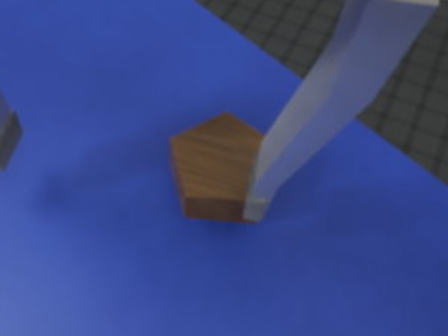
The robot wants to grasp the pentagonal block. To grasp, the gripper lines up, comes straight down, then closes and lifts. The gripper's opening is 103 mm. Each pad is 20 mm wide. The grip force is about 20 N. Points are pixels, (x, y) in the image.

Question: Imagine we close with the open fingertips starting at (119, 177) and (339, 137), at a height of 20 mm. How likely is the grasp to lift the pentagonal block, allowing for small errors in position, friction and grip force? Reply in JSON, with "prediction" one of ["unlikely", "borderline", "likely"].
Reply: {"prediction": "borderline"}
